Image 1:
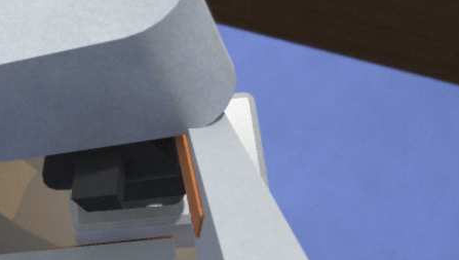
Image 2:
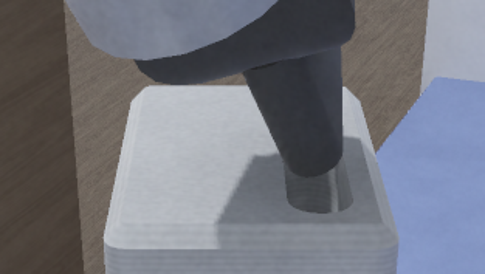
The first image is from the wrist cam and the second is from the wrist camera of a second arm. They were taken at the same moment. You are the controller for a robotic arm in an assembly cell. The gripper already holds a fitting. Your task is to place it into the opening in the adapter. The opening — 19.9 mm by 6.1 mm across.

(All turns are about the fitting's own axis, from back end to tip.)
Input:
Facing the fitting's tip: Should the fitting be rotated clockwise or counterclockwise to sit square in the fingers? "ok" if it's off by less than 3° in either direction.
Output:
clockwise
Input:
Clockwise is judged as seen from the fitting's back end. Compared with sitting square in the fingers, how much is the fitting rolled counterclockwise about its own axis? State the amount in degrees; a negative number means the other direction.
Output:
-8.4
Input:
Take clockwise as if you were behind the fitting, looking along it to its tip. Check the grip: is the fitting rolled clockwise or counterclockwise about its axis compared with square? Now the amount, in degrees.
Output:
clockwise, 8.4°
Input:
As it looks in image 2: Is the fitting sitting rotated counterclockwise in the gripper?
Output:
no
